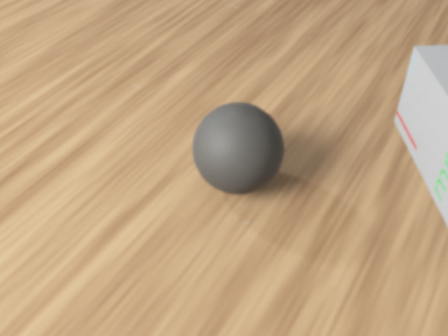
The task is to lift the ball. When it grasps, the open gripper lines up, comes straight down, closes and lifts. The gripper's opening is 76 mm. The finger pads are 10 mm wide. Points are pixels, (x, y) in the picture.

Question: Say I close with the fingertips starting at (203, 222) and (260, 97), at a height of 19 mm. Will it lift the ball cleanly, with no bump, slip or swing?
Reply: Yes
